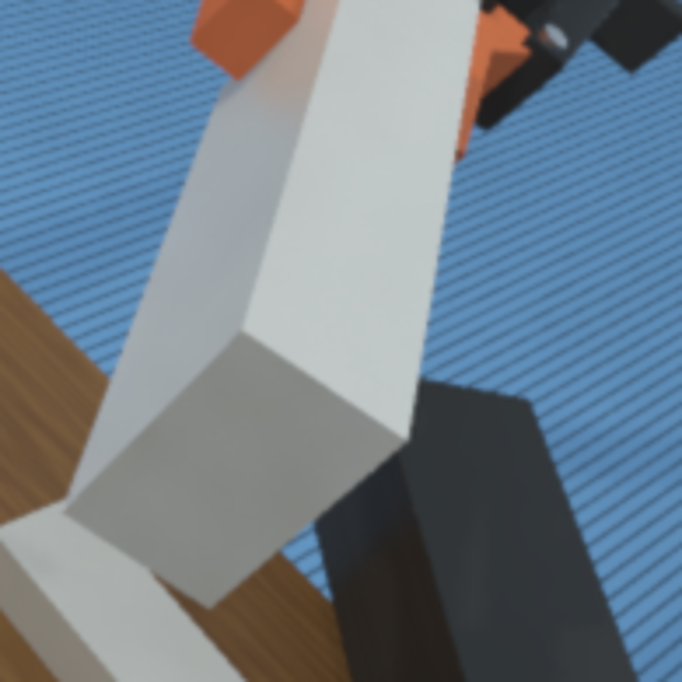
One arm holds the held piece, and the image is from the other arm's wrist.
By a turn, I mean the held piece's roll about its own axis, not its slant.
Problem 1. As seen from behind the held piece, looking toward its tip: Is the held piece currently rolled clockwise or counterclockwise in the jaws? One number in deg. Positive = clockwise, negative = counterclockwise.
4
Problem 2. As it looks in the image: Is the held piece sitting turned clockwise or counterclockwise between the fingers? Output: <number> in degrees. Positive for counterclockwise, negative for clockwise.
4
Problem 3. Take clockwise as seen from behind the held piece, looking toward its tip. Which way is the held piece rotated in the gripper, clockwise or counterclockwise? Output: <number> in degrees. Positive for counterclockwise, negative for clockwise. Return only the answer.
-4
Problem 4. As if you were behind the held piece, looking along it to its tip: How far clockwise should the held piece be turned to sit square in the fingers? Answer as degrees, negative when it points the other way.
-4
